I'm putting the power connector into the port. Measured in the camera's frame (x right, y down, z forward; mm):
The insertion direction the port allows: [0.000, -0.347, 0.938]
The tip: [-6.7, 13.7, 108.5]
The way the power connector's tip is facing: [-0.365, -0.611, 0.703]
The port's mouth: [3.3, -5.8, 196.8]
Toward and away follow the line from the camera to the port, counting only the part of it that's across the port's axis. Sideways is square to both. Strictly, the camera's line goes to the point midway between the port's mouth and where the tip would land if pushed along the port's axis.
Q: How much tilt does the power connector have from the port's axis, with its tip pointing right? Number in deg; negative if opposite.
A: -22

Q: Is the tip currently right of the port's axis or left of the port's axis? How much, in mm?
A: 10 mm left

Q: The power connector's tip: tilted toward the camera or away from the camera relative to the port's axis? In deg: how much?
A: 20 degrees toward

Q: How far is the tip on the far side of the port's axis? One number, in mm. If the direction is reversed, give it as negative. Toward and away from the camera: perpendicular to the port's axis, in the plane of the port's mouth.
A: -12
